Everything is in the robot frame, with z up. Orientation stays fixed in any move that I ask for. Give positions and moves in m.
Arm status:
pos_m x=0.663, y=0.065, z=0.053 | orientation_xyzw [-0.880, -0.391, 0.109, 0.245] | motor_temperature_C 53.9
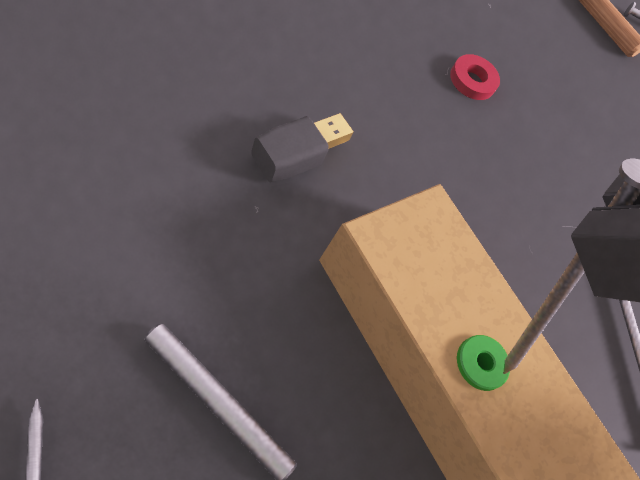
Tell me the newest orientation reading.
[-0.880, -0.391, 0.109, 0.245]
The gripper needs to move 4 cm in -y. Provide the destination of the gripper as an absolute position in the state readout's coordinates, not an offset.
x=0.663, y=0.025, z=0.053
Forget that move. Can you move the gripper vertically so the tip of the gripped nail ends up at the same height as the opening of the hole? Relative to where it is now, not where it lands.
x=0.000, y=0.000, z=-0.005
